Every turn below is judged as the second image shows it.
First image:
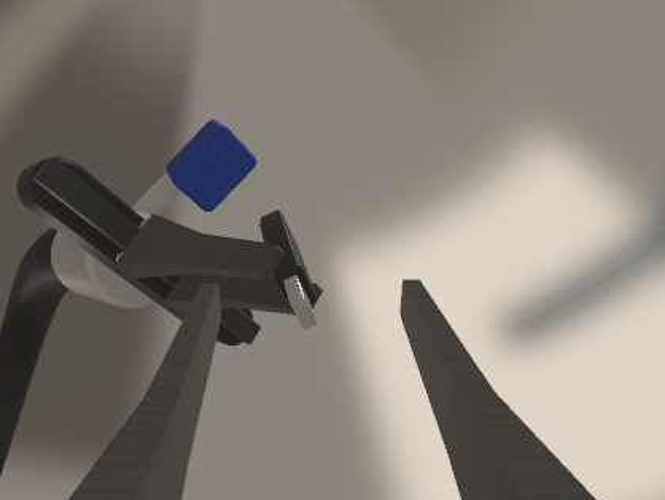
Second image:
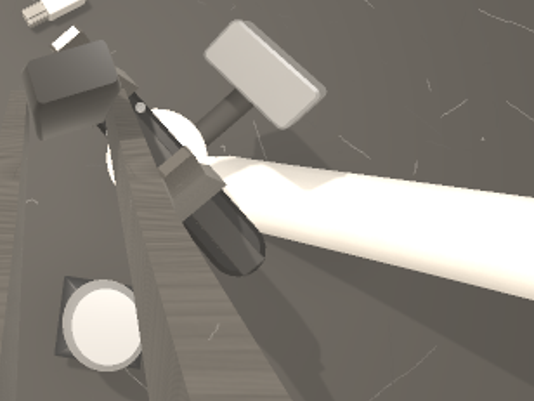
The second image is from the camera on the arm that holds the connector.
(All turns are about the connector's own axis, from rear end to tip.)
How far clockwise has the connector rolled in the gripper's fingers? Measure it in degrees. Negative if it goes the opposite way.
-16
